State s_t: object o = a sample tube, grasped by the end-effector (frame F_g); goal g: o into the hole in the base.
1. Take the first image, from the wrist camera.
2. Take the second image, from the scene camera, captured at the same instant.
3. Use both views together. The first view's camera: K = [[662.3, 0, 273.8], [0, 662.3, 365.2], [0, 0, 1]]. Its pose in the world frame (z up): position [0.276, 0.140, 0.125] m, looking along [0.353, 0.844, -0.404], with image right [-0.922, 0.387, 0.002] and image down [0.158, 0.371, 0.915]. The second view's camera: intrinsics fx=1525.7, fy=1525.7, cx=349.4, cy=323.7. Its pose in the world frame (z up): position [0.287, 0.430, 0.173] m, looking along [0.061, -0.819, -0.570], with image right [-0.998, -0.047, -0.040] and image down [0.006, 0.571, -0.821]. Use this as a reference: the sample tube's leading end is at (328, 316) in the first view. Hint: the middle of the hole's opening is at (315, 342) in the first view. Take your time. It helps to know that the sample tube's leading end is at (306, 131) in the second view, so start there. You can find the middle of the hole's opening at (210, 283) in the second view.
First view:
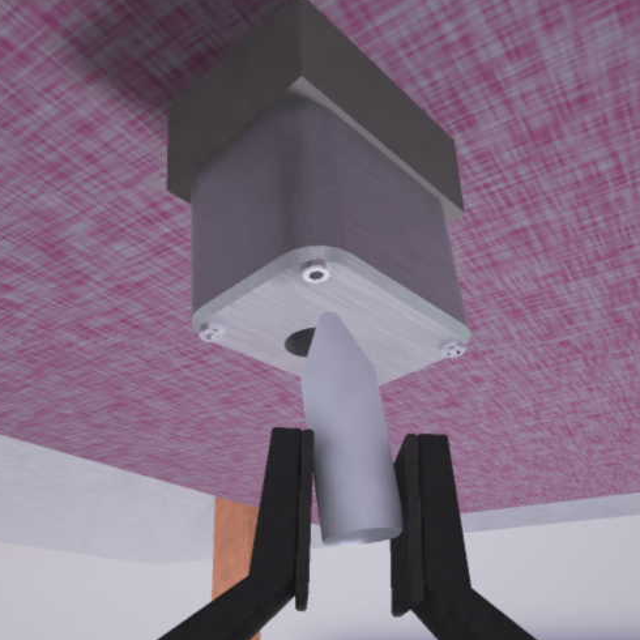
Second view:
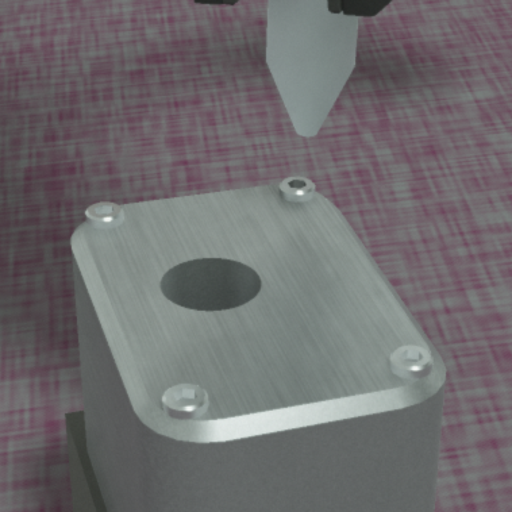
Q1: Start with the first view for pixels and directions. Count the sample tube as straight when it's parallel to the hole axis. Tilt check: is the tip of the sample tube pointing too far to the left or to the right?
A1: left
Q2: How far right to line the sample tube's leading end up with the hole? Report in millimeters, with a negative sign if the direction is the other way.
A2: -3.0
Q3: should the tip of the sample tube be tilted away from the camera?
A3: yes
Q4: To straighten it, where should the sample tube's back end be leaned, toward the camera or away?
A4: It should be leaned toward the camera.
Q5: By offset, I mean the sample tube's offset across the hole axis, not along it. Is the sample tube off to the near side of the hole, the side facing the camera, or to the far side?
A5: near
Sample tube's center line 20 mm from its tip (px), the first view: (346, 425)
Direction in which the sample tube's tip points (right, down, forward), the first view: [-0.11, -0.90, 0.42]
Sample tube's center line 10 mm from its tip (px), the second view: (310, 68)
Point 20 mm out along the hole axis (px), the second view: (208, 148)
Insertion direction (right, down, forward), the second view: [-0.03, 0.84, 0.55]
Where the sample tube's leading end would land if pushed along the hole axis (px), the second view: (305, 195)
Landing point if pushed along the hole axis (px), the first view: (322, 266)
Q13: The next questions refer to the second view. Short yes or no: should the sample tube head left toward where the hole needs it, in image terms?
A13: Yes
